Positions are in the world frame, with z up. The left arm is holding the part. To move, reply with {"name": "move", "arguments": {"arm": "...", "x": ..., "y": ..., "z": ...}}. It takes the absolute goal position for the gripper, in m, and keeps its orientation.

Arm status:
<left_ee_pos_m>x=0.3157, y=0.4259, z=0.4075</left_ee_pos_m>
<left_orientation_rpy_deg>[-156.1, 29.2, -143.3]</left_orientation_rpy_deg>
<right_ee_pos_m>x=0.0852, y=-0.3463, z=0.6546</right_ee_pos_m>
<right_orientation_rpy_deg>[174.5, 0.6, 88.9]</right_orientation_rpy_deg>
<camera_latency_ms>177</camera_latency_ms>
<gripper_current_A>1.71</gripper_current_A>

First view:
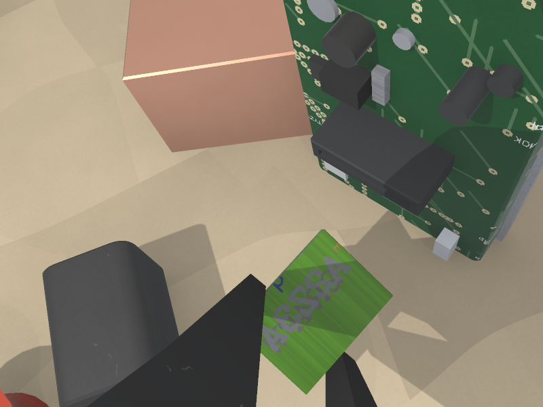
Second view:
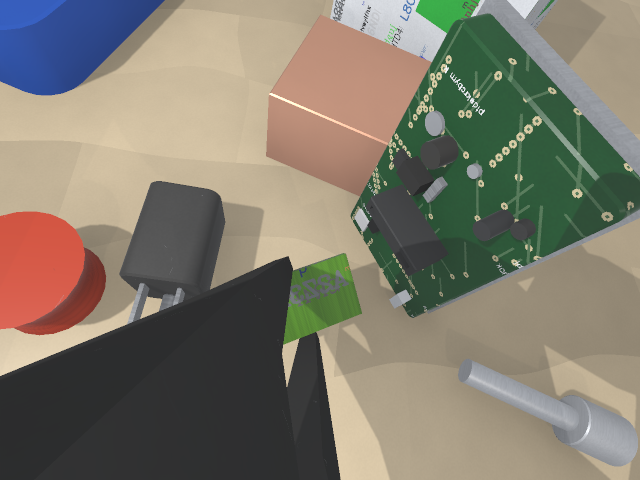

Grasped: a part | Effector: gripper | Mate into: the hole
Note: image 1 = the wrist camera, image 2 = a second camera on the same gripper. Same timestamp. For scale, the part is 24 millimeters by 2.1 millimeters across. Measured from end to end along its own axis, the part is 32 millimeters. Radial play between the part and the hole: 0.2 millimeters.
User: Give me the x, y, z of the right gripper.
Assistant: x=0.0852, y=-0.3463, z=0.6546

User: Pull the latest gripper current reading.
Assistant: 1.71 A
